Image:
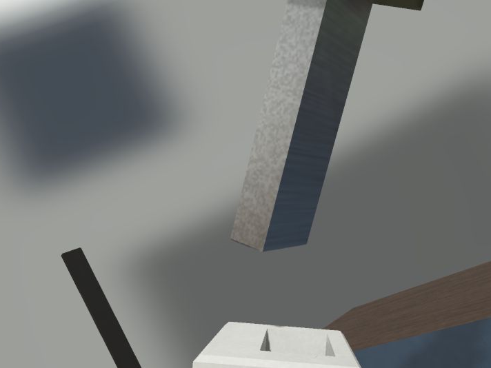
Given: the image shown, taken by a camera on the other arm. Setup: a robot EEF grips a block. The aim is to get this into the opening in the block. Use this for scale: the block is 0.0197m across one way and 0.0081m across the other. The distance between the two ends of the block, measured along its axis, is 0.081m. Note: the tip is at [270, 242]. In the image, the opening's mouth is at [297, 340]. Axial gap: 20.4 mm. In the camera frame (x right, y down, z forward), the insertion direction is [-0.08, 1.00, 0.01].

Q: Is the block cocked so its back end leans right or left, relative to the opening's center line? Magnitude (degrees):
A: right, 10 deg
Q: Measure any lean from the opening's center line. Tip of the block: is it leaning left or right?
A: Left.
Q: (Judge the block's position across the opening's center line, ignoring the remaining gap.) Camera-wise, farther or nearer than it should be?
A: Farther
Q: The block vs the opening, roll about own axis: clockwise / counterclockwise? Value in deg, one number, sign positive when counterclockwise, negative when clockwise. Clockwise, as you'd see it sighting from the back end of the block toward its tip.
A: -27
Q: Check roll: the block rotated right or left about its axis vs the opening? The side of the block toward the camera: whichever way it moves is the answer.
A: left
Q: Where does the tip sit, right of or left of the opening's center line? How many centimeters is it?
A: left, 0.76 cm
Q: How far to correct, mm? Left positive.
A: -7.6 mm
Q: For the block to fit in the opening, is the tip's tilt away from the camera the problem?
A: Yes
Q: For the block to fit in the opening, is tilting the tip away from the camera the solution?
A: No
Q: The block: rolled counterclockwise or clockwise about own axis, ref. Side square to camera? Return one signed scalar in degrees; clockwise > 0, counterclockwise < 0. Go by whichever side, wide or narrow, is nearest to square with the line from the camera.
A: 28
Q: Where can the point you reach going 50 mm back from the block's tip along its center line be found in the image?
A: [331, 5]
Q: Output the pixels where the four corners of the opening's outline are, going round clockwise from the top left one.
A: [267, 328], [327, 333], [335, 356], [259, 350]
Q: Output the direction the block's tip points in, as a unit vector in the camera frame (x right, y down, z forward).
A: [-0.26, 0.94, 0.22]
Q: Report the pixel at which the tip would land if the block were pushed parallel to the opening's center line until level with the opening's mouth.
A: [262, 334]
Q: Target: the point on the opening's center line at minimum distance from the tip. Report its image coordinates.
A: [305, 245]
